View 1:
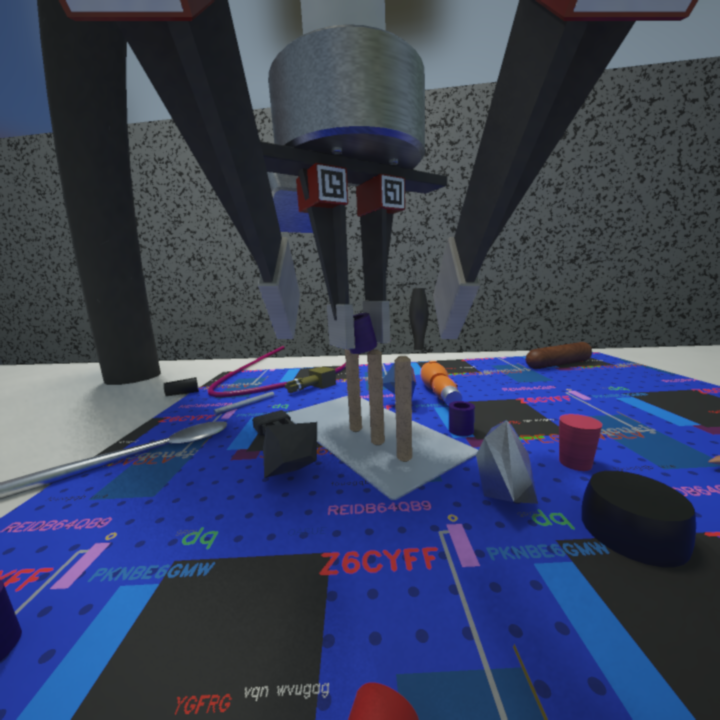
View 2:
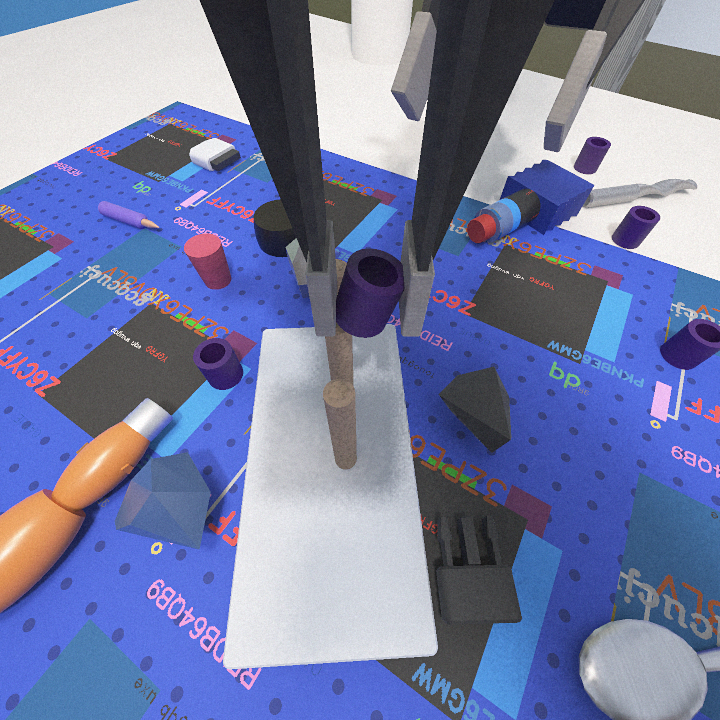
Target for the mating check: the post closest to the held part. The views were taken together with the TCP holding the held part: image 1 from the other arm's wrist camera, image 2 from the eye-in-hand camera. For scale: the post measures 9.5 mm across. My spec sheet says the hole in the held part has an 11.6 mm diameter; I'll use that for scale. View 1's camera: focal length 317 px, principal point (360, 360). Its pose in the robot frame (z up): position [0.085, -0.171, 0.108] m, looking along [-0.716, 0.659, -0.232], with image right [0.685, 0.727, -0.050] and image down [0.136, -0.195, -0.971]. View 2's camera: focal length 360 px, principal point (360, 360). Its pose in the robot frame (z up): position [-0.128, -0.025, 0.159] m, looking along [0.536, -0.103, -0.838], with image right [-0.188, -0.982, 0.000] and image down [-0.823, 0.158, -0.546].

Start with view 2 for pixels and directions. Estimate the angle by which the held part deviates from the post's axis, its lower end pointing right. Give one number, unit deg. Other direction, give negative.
-15
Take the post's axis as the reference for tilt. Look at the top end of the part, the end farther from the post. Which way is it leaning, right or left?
Right
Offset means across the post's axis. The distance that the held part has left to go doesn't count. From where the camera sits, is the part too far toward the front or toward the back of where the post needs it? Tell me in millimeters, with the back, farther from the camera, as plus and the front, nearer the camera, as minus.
-1 mm
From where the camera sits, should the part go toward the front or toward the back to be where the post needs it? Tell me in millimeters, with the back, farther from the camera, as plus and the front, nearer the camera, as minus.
+1 mm
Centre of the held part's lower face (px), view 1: (363, 348)
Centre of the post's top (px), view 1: (374, 350)
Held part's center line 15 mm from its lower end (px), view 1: (357, 325)
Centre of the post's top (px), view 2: (337, 319)
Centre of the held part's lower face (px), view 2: (359, 315)
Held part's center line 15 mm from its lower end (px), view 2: (373, 283)
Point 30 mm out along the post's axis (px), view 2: (331, 245)
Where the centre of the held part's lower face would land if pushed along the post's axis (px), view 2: (359, 320)
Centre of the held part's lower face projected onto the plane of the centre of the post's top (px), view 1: (364, 351)
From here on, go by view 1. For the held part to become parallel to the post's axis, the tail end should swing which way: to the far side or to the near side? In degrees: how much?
Far side, 7°
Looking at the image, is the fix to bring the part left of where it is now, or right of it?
The fix is to bring it right.
